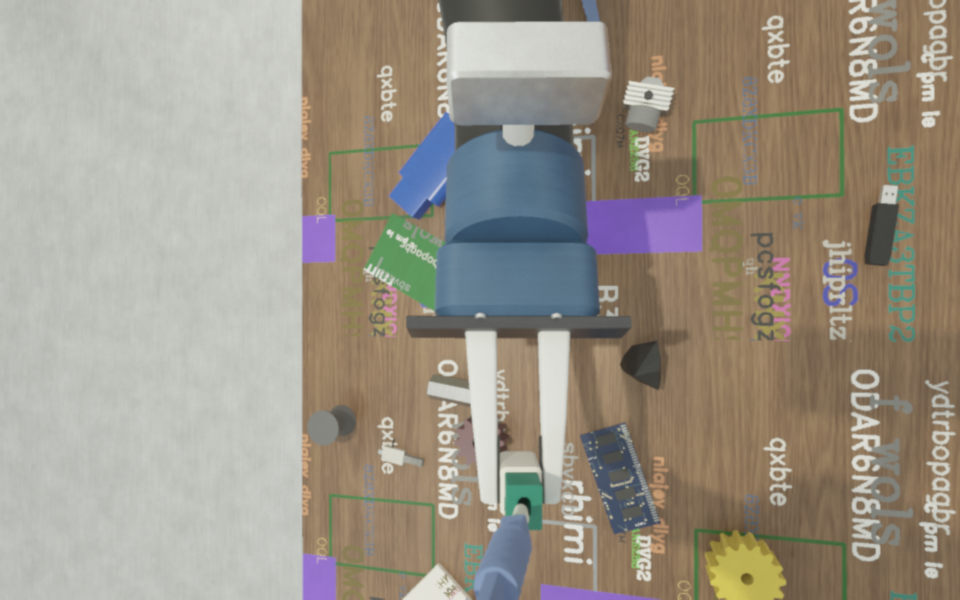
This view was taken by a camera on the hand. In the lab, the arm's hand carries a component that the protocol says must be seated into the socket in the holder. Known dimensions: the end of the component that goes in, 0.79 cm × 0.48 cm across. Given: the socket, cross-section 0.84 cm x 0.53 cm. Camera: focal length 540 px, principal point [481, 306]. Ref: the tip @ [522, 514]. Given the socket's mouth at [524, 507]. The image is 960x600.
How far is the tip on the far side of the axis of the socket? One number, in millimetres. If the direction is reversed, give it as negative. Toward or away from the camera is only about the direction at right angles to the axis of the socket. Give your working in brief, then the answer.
Tip at [522, 514], socket at [524, 507]
Gap along the axis ≈ 3.1 mm
Pushed straight in, it lands at [521, 511]
Its miss has a component of 2.8 px to the far side
Scale that way ≈ 2.62 px/mm
Offset = 2.8 / 2.62 = 1.1 mm
=> +1.1

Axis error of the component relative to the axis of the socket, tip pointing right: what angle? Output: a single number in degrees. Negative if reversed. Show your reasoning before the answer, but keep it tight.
Tip at [522, 514]
50 mm back along its center line: [499, 580]
If it were straight, that would be at [534, 582]
The difference has a component of 34.3 px left
At about 3.53 px/mm, that's 34.3 / 3.53 = 9.7 mm
Its rear end leans asin(9.7 / 50) = 11° that way, so its tip points right
=> +11

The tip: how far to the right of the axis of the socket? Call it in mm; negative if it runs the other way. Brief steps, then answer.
Tip at [522, 514], socket at [524, 507]
Gap along the axis ≈ 3.1 mm
Pushed straight in, it lands at [521, 511]
Its miss has a component of 3.3 px left
Scale that way ≈ 2.62 px/mm
Offset = 3.3 / 2.62 = 1.3 mm
=> -1.3

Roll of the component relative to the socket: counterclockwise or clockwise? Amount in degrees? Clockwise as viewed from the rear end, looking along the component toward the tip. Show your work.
Across its tip, its midline runs from [515, 515] to [528, 513]
Matched to the socket, that would run from [515, 513] to [528, 514]
So it's rolled about 12° counterclockwise
=> 12° counterclockwise
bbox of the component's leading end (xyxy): [514, 503, 529, 524]
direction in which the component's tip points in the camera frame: [0.20, 0.00, 0.98]
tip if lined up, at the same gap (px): [524, 510]
